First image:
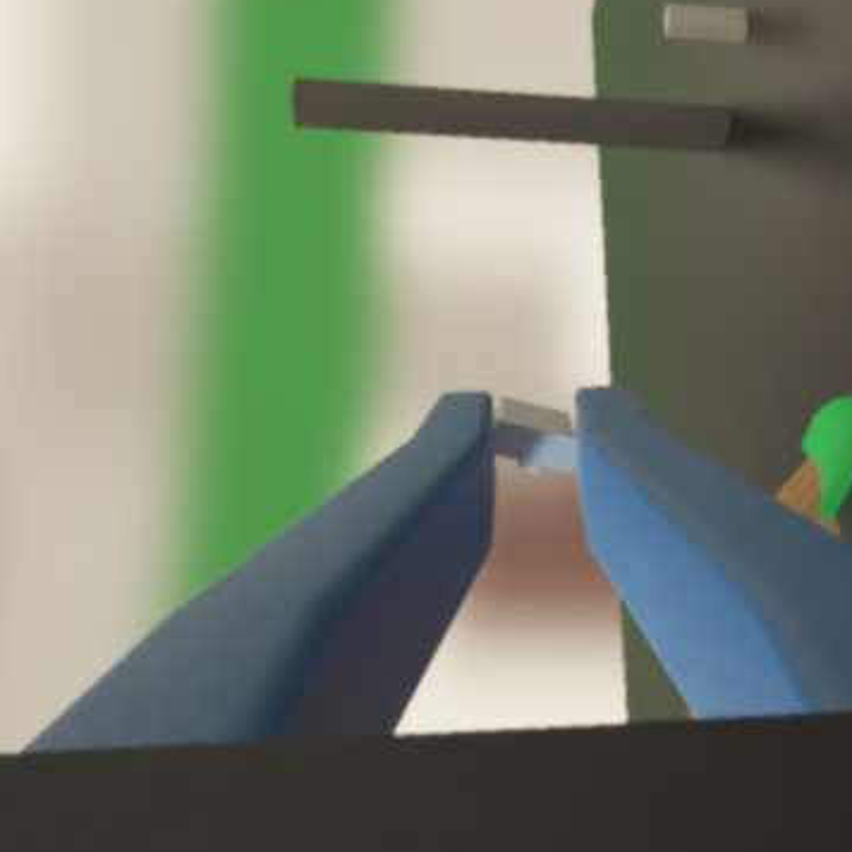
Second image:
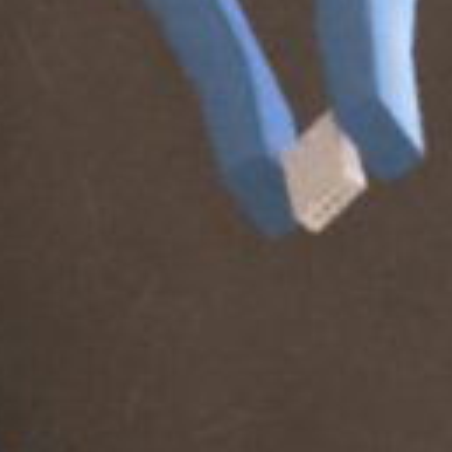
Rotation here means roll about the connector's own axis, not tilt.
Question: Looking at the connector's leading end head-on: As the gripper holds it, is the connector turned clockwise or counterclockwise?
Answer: counterclockwise
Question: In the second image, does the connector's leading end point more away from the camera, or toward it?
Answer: toward
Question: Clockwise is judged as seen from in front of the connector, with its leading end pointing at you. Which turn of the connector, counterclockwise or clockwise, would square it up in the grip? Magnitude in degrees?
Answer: 17° clockwise
